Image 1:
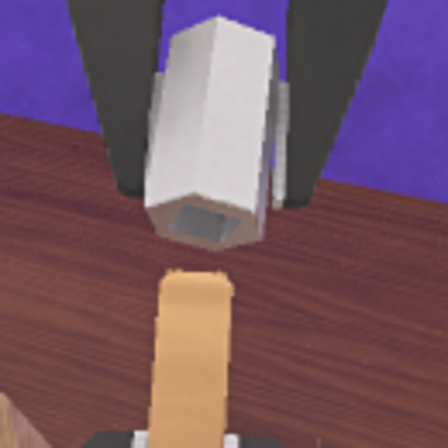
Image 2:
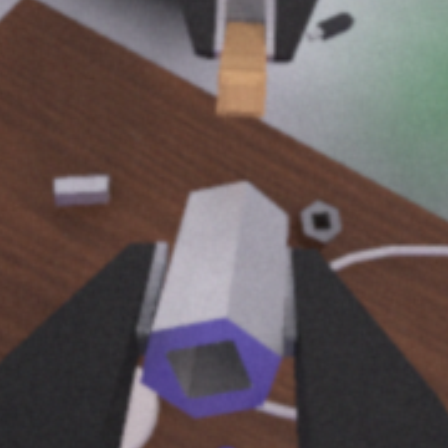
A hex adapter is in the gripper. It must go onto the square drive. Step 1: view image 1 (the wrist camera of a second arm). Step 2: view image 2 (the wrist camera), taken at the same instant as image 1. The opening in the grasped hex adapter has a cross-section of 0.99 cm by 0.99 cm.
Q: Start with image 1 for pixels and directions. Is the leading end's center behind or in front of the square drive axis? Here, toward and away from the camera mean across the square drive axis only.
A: behind

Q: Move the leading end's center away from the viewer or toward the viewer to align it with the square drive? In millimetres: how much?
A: 19.2 mm toward

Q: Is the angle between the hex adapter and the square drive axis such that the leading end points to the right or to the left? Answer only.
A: left

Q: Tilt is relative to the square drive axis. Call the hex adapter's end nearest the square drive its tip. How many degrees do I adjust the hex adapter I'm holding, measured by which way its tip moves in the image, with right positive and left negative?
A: 3.6°

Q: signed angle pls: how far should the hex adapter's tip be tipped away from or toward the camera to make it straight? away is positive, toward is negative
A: +4.6°

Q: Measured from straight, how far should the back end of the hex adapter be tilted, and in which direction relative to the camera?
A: 4.6°, toward the camera

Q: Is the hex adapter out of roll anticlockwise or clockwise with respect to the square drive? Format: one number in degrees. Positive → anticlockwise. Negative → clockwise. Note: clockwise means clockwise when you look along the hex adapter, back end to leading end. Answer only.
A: 19.0

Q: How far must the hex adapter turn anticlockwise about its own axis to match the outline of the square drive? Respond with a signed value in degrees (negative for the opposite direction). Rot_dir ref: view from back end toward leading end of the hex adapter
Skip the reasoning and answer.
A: -19.0
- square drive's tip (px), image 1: [197, 278]
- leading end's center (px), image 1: [204, 224]
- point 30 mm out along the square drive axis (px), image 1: [209, 85]
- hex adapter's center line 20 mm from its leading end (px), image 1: [218, 120]
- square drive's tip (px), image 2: [241, 98]
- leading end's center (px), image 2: [233, 225]
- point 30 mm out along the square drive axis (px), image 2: [237, 167]
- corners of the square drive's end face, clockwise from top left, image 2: [222, 78], [262, 80], [260, 117], [220, 115]
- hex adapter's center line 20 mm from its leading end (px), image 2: [221, 301]
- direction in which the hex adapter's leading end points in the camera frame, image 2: [0.00, -0.49, 0.87]
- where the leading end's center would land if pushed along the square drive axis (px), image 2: [236, 185]
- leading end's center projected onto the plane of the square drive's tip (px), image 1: [198, 317]

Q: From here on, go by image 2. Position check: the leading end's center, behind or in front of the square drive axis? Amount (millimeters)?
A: 19.2 mm behind
